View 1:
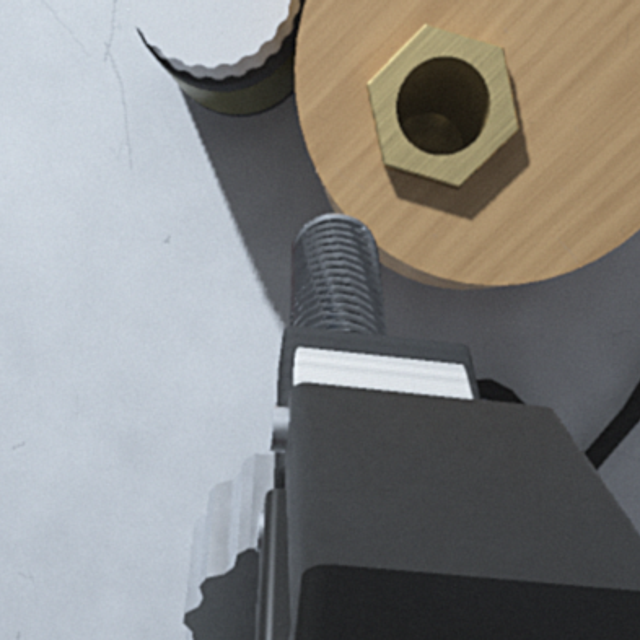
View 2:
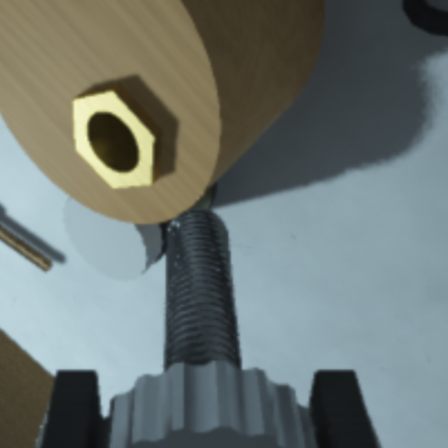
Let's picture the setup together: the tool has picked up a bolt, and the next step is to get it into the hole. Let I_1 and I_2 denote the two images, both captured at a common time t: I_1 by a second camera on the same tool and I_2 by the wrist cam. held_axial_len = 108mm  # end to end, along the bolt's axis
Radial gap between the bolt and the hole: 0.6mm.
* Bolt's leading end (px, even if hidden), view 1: [334, 251]
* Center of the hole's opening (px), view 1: [443, 106]
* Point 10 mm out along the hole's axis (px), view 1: [446, 96]
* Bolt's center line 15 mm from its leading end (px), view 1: [336, 287]
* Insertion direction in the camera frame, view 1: [0.07, -0.19, 0.98]
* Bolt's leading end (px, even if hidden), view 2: [197, 234]
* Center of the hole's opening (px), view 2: [112, 143]
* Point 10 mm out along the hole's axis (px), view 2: [94, 158]
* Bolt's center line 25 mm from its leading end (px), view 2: [199, 278]
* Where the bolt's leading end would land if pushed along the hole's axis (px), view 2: [207, 224]
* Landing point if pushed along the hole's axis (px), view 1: [335, 253]

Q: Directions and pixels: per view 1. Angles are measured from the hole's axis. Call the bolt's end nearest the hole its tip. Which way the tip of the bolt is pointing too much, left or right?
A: It points too much to the left.

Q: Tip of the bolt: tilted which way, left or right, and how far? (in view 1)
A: 3° to the left

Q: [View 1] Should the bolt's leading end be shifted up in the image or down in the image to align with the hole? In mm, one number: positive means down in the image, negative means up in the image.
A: -31.8

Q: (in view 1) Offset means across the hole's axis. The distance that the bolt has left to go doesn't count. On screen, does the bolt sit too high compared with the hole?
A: No

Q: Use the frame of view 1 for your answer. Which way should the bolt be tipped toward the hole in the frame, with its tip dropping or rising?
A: dropping

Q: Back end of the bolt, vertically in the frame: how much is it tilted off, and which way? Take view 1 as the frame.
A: 33°, down

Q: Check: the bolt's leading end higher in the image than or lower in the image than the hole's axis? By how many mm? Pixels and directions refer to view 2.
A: 38.7 mm lower

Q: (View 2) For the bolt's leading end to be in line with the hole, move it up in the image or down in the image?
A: Up
